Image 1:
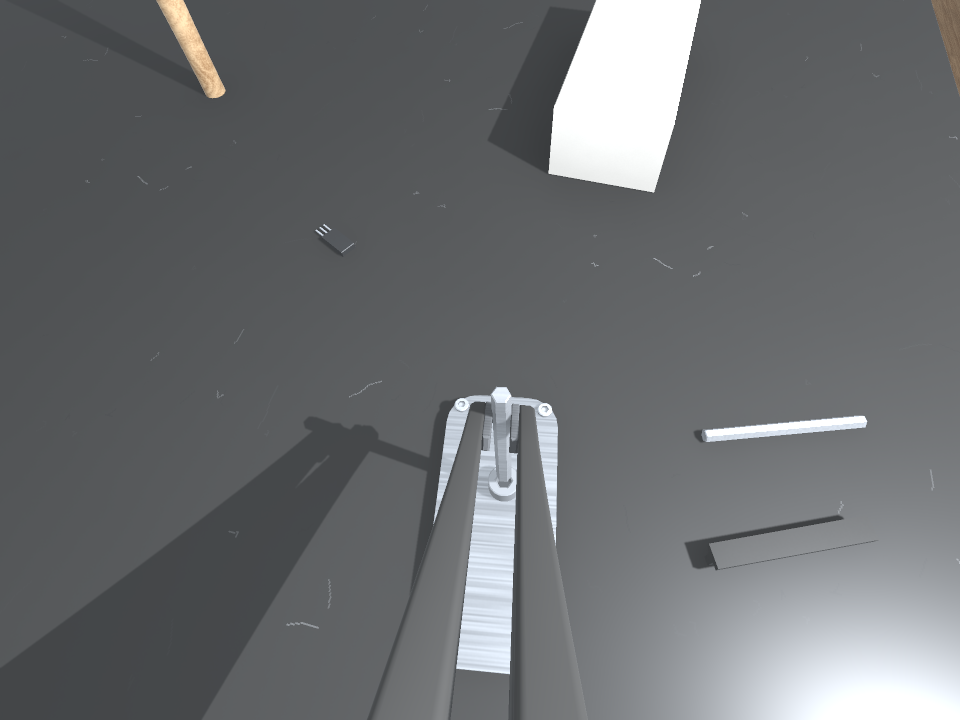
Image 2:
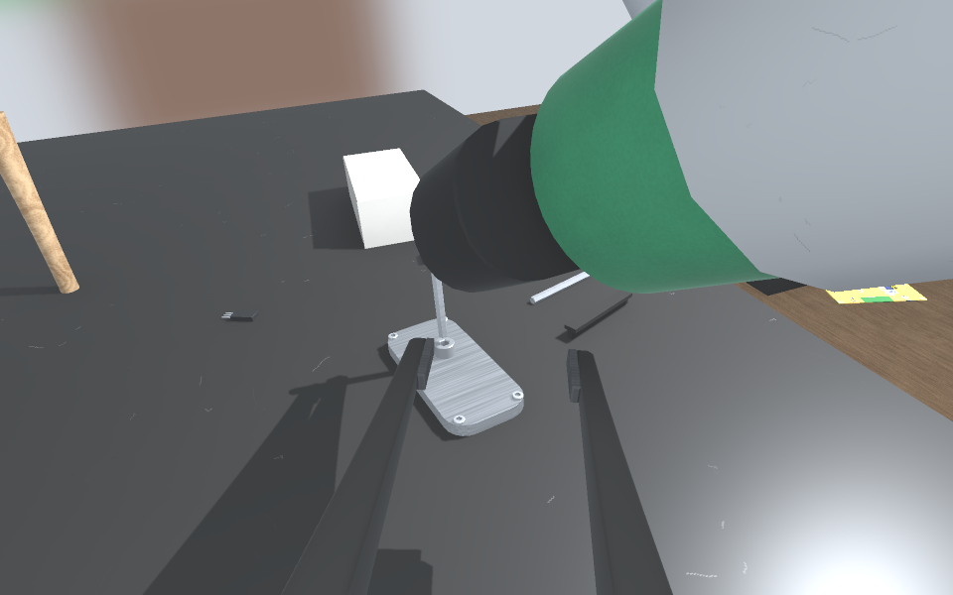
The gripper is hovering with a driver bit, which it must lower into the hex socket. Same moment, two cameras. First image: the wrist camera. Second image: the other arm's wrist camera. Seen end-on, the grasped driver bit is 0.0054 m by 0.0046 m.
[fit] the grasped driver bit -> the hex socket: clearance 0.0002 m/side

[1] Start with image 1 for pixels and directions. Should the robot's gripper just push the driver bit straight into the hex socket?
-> Yes. It's lined up and straight, so guide it straight in.
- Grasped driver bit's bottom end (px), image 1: (503, 475)
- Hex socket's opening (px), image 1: (503, 479)
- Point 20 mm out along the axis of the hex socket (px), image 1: (503, 460)
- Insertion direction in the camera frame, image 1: [0.04, 0.51, 0.86]
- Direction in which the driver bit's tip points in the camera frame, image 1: [0.05, 0.51, 0.86]
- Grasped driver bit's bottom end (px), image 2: (443, 335)
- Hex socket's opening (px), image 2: (444, 342)
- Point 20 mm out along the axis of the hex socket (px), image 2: (440, 313)
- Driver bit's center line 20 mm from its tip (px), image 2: (439, 305)
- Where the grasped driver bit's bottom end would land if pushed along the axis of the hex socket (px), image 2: (444, 342)
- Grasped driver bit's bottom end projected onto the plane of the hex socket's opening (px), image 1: (503, 479)
